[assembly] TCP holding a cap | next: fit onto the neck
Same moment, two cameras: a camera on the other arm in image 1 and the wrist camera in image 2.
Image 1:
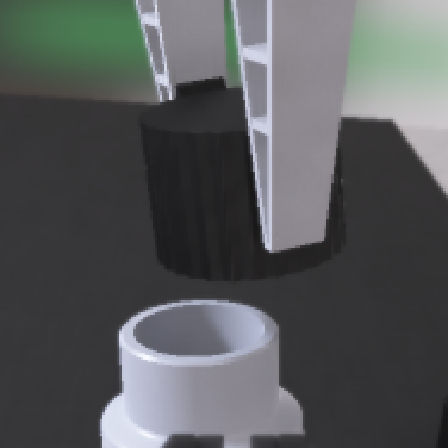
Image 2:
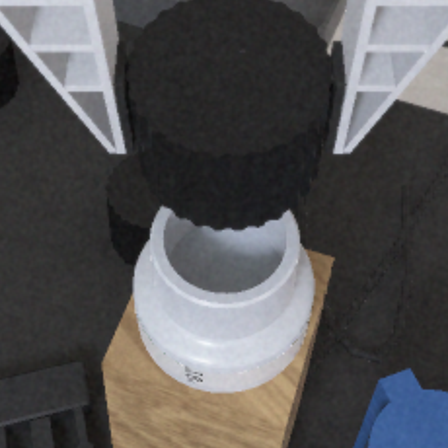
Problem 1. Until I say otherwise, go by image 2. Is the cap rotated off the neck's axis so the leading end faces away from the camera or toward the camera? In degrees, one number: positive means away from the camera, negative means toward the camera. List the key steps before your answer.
If it were straight, the cap would be seen about 36° from end-on
It's seen about 32° from end-on
Its rear end leans 36 - 32 = 4° toward the camera, so its leading end points away from the camera
Answer: 4

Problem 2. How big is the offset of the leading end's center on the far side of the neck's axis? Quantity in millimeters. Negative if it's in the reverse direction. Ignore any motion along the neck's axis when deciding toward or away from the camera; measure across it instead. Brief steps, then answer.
Image 2: leading end at [229, 149], neck at [225, 237]
Image 1: leading end at [251, 246], neck at [199, 329]
Let g be the gap along the axis, d the offset away from image 2's camera, and s the offset to the right in image 2
s ≈ 0.6 mm
In image 2 it looks 20.2 mm out along the axis: 0.51 g + 0.86 d = 20.2
In image 1 it looks 18.1 mm out along the axis: 0.92 g + 0.12 d - 0.38 s = 18.1
Solving: g = 18.3 mm, d = 12.7 mm
Answer: 12.7
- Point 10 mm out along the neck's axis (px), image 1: [197, 287]
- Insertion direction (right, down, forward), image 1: [0.02, 0.91, 0.41]
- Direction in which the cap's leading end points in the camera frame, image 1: [0.09, 0.90, 0.42]
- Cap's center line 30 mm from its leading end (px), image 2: [229, 71]
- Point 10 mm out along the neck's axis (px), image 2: [225, 215]
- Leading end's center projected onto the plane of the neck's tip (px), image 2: [228, 192]
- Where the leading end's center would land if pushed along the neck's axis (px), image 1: [252, 321]

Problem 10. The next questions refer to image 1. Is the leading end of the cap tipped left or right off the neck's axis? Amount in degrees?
Right, 4°

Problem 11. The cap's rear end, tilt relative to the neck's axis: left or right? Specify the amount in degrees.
Left, 4°
